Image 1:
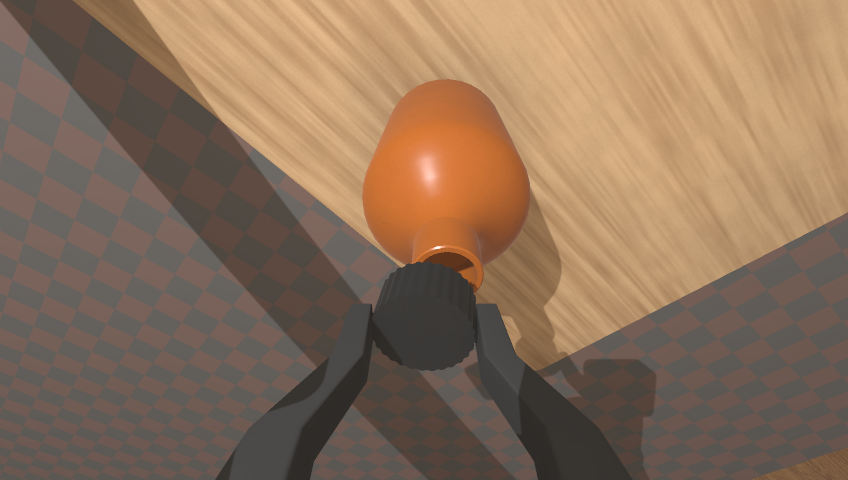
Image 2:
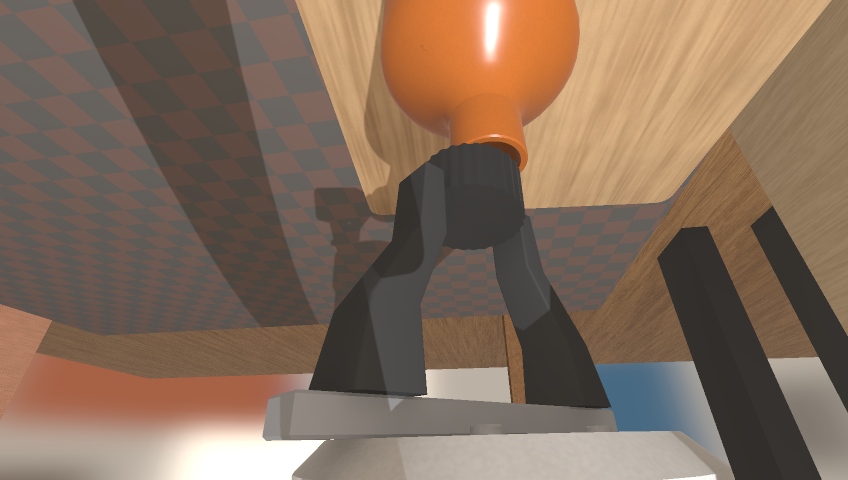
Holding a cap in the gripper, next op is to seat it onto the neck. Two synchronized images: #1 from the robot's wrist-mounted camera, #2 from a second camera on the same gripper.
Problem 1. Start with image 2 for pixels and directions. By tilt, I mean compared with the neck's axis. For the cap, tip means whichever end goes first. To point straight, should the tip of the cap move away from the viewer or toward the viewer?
toward
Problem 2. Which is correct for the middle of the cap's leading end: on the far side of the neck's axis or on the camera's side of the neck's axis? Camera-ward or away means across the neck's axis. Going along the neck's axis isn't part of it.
camera's side
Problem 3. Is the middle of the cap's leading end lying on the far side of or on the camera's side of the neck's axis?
camera's side
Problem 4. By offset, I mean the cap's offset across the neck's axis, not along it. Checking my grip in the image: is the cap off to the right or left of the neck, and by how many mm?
Left, 6.2 mm
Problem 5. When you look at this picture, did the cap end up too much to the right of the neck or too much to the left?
left
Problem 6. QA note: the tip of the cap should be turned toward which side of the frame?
Left
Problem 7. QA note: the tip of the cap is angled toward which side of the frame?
Right
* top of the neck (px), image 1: (447, 276)
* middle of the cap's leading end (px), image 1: (428, 300)
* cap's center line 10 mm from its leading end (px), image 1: (423, 324)
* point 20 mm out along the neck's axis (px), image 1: (447, 323)
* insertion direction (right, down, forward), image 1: [0.04, -0.54, 0.84]
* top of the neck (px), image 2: (488, 164)
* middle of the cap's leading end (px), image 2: (469, 181)
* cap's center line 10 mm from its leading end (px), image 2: (469, 208)
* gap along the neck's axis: 7.6 mm
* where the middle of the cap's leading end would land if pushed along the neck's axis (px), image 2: (467, 161)
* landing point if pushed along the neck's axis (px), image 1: (428, 284)
